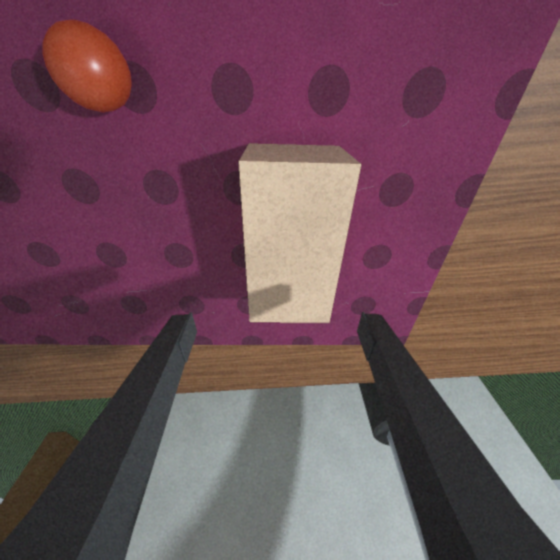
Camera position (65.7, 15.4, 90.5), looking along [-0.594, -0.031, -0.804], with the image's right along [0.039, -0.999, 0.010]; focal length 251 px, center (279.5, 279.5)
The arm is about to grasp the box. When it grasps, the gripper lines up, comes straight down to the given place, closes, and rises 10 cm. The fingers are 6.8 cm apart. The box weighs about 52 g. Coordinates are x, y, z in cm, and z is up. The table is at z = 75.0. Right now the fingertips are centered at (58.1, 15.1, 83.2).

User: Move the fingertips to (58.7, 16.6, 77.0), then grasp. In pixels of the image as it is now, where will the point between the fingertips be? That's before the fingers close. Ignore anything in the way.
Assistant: (253, 238)

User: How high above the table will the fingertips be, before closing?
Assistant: 2.0 cm

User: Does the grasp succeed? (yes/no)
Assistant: no

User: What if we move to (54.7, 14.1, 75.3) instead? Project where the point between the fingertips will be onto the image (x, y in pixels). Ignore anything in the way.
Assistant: (290, 278)

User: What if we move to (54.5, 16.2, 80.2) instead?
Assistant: (258, 327)

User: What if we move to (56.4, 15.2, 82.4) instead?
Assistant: (274, 334)

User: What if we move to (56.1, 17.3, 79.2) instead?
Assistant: (239, 295)
